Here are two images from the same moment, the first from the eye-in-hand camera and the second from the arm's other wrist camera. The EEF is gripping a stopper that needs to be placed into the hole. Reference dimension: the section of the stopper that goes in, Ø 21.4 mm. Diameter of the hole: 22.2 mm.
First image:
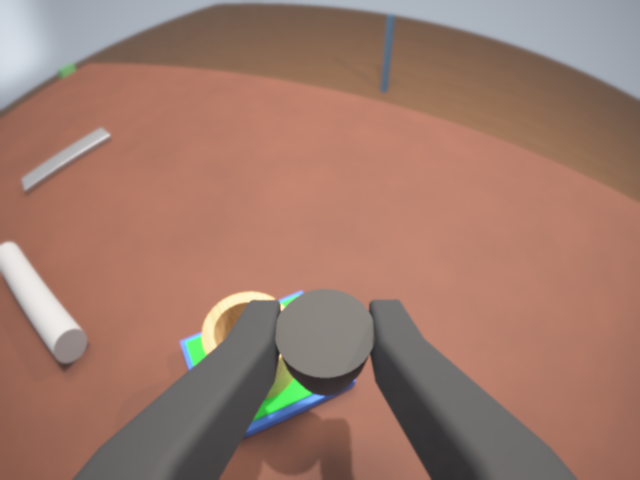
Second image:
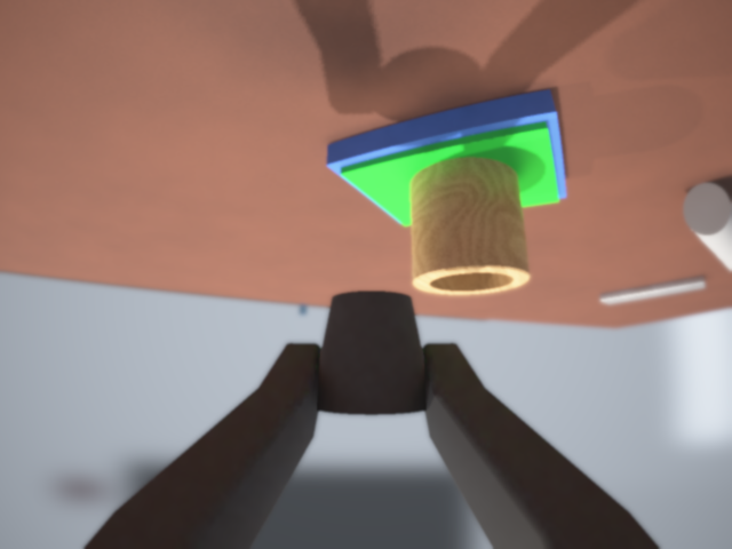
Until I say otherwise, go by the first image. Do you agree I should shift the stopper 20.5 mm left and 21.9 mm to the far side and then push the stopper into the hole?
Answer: Yes. It's already straight, so go ahead.
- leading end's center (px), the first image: (325, 367)
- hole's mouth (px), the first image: (245, 330)
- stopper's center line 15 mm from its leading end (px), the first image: (325, 345)
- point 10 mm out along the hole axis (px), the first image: (239, 315)
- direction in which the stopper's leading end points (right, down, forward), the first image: [0.00, 0.64, 0.76]
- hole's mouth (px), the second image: (471, 283)
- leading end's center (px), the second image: (371, 298)
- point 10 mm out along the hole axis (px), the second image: (473, 321)
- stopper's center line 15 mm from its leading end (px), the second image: (371, 369)
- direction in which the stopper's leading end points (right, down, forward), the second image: [0.00, -0.98, 0.22]
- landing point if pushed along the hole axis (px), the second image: (371, 266)
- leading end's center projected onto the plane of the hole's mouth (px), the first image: (325, 376)
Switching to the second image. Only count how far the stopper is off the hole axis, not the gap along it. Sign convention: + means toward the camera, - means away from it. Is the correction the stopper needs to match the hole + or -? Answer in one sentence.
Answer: The correction is -.
